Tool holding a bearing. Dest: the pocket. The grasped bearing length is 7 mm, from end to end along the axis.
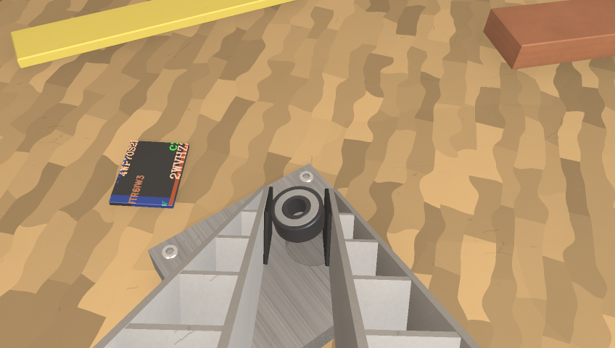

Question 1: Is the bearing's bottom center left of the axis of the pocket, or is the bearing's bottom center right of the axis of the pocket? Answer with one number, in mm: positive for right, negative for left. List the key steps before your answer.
Bottom at (300, 220), pocket at (311, 241)
Gap along the axis ≈ 11.3 mm
Pushed straight in, it lands at (299, 239)
Its miss has a component of 12.5 px left
Scale that way ≈ 2.96 px/mm
Offset = 12.5 / 2.96 = 4.2 mm
Answer: -4.2

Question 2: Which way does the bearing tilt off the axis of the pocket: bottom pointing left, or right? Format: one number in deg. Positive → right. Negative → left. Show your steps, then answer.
Bottom at (300, 220)
10 mm back along its center line: (294, 202)
If it were straight, that would be at (300, 201)
The difference has a component of 5.8 px left
At about 3.26 px/mm, that's 5.8 / 3.26 = 1.8 mm
Its tail end leans asin(1.8 / 10) = 10° that way, so its bottom points right
Answer: +10

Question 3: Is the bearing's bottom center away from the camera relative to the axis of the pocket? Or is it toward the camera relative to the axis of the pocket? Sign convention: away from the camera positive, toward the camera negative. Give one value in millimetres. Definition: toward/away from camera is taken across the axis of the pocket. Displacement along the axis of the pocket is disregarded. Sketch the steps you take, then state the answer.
Bottom at (300, 220), pocket at (311, 241)
Gap along the axis ≈ 11.3 mm
Pushed straight in, it lands at (299, 239)
Its miss has a component of 1.8 px away from the camera
Scale that way ≈ 2.53 px/mm
Offset = 1.8 / 2.53 = 0.7 mm
Answer: +0.7

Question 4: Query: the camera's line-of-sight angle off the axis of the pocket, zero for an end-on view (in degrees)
32
